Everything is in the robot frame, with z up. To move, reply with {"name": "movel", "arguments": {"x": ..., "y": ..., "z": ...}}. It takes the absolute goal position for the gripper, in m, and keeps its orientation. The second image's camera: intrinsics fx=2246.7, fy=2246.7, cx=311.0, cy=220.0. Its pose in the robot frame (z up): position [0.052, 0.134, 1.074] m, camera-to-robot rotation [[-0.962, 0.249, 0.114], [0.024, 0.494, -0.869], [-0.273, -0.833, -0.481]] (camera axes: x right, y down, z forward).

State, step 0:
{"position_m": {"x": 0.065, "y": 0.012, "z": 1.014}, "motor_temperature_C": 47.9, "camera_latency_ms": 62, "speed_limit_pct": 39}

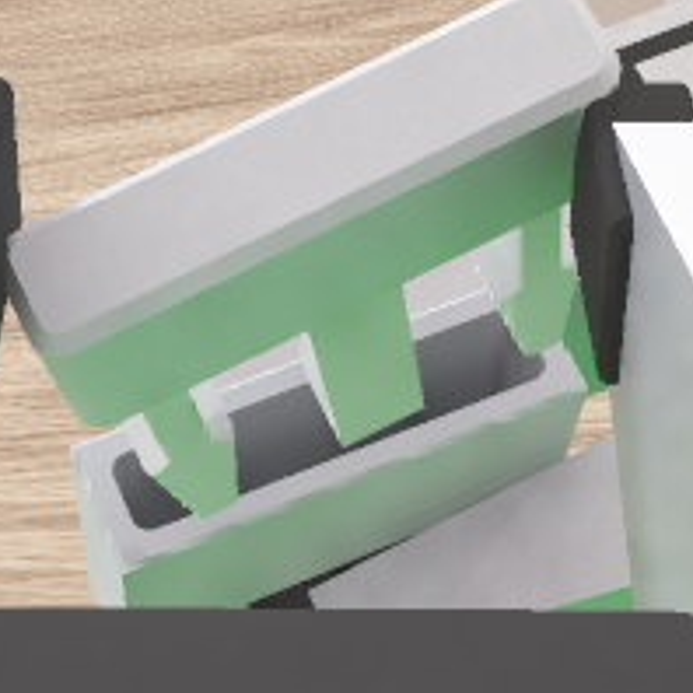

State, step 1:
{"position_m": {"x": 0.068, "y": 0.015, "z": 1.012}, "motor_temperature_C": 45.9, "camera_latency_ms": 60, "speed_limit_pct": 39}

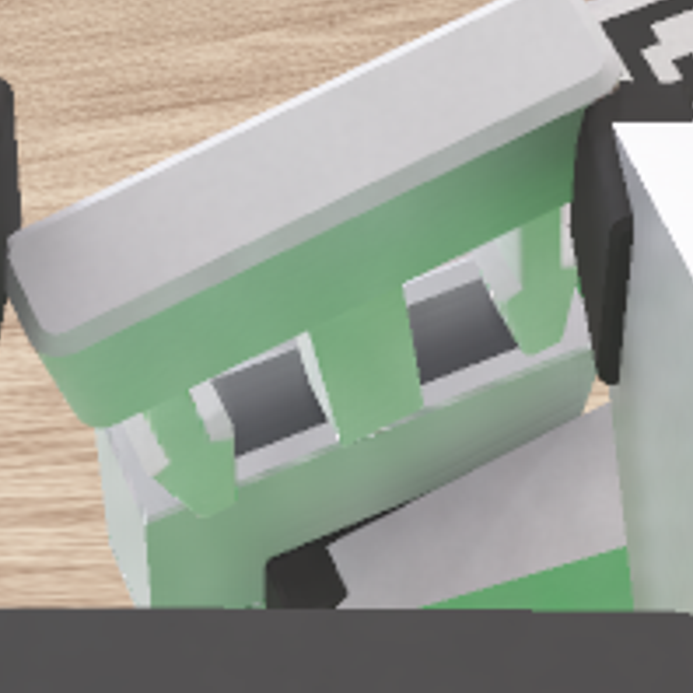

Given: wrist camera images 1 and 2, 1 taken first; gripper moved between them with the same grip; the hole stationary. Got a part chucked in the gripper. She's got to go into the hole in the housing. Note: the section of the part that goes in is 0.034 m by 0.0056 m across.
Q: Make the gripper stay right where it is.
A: {"name": "movel", "arguments": {"x": 0.068, "y": 0.015, "z": 1.012}}
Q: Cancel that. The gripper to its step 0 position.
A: {"name": "movel", "arguments": {"x": 0.065, "y": 0.012, "z": 1.014}}
